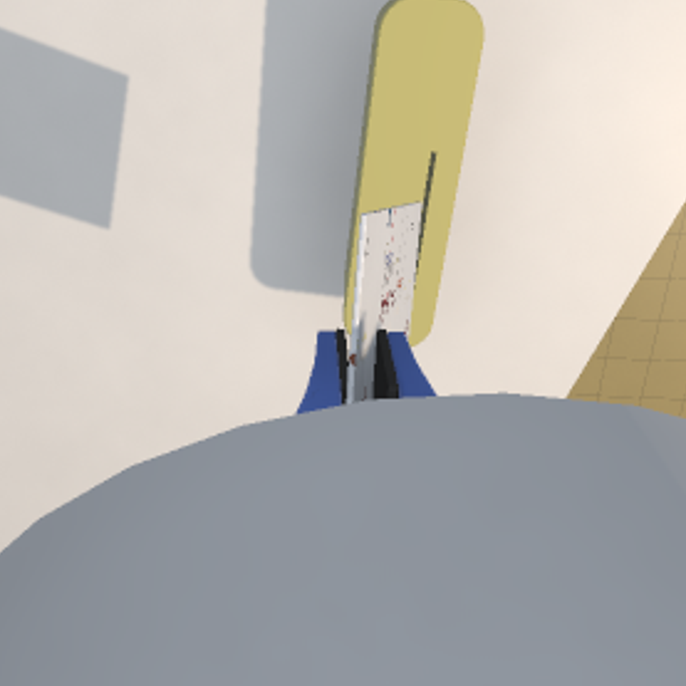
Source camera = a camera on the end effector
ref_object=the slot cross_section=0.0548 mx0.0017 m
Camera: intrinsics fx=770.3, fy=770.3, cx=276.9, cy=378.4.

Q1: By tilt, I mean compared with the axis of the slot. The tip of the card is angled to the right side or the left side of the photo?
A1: It is angled to the right side.
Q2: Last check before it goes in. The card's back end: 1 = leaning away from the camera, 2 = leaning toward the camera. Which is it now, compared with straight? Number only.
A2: 2
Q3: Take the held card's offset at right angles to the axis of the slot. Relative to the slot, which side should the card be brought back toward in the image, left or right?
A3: Right
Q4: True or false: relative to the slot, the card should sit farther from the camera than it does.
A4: True
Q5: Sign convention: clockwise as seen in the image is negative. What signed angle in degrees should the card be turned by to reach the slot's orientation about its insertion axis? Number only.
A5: -3
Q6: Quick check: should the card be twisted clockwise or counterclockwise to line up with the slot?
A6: clockwise
